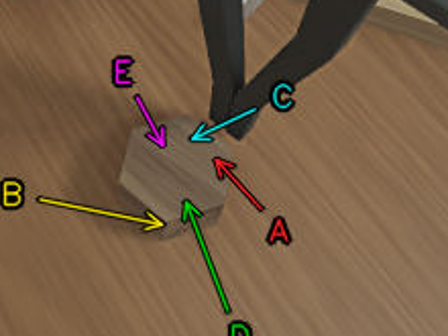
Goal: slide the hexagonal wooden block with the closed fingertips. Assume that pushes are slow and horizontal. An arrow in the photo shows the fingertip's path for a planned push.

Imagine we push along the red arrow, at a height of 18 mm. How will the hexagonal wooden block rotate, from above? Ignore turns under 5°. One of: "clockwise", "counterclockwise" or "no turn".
counterclockwise
